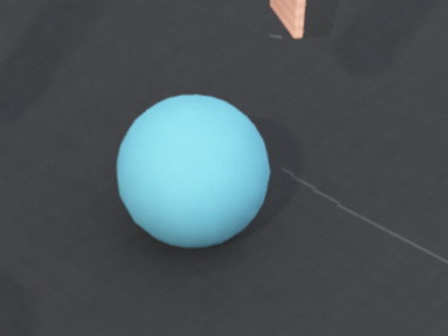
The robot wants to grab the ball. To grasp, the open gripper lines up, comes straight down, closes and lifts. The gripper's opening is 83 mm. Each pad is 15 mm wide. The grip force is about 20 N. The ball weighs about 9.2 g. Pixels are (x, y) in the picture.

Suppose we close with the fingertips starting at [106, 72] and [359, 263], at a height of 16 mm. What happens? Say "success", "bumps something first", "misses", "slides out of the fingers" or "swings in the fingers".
success
